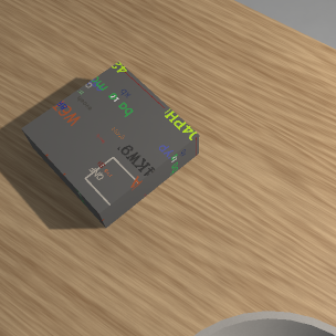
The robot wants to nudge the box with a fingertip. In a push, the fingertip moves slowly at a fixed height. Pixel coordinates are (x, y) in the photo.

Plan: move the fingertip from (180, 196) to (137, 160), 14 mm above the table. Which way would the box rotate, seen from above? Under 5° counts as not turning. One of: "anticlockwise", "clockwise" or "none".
none
